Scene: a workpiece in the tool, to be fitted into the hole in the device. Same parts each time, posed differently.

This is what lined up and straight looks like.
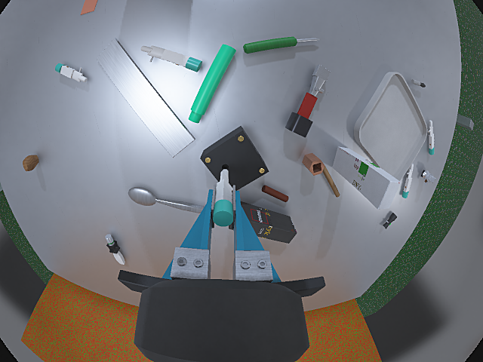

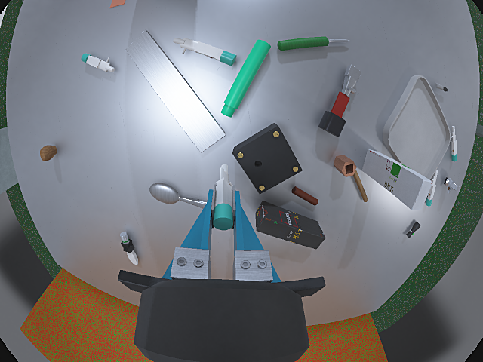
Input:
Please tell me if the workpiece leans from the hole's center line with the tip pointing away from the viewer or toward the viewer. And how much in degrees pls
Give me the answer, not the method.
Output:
Toward, 11 degrees
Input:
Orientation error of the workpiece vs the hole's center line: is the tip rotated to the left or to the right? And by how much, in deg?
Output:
Left, 7 degrees
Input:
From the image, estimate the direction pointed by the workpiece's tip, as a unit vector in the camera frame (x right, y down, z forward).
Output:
[-0.06, -0.56, 0.82]

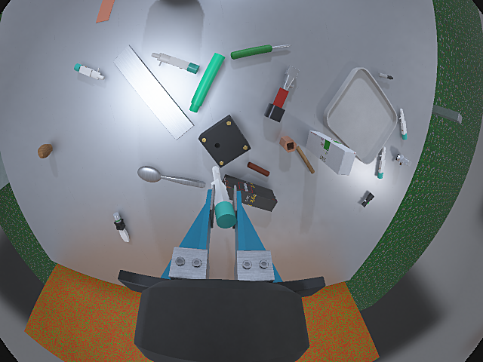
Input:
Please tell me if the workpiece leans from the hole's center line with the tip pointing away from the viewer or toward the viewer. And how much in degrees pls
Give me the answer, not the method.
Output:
Toward, 3 degrees
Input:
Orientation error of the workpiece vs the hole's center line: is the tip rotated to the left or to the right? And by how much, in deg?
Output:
Left, 8 degrees
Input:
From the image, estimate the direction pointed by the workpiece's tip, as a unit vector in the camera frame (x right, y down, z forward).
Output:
[-0.22, -0.51, 0.83]

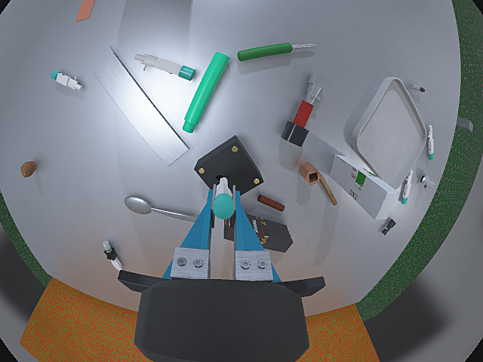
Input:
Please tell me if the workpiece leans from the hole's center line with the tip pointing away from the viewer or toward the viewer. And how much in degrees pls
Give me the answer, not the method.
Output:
Away, 11 degrees
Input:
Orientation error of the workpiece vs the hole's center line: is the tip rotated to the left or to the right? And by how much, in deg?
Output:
0 degrees
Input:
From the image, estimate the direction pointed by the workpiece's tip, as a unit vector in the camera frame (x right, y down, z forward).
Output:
[-0.09, -0.23, 0.97]

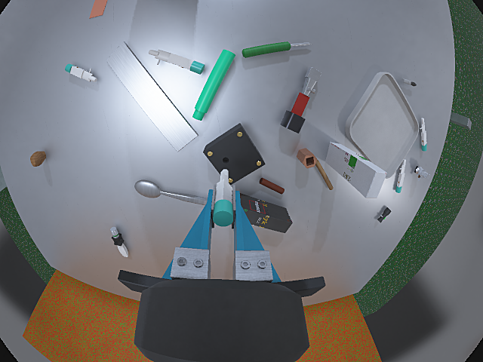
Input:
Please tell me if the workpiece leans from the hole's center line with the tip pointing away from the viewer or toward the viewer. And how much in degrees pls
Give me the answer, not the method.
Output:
0 degrees
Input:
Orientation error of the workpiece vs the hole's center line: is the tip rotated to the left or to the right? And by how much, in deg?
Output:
0 degrees
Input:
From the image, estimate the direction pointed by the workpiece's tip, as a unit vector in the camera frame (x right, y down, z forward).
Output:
[-0.06, -0.44, 0.90]

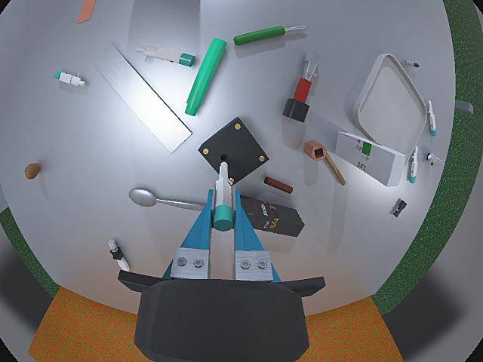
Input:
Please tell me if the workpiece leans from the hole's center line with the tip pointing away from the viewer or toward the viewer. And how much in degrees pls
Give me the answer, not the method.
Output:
Toward, 14 degrees
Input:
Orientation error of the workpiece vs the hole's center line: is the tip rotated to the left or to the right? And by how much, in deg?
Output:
Left, 2 degrees
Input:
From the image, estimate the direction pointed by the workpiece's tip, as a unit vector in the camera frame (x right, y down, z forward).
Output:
[-0.07, -0.61, 0.79]

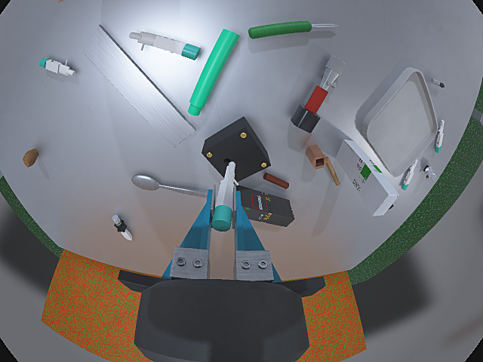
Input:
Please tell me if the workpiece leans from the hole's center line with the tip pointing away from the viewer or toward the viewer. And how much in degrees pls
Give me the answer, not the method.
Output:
Away, 2 degrees
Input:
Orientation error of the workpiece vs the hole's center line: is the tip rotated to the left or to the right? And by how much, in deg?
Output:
Right, 6 degrees
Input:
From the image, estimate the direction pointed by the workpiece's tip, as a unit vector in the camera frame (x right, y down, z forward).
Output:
[0.07, -0.62, 0.79]

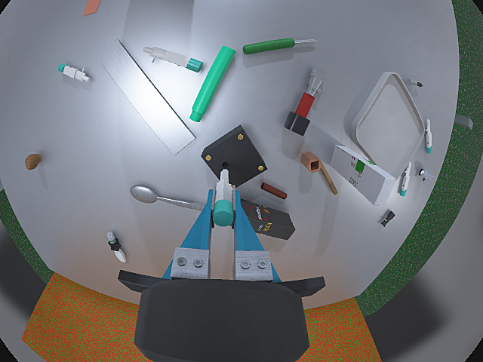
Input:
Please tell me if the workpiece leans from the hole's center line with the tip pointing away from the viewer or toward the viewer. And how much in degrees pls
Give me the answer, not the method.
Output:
0 degrees
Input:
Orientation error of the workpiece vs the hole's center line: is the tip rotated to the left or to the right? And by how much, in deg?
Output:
0 degrees
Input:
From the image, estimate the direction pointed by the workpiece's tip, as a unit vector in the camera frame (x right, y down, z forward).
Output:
[-0.06, -0.44, 0.90]
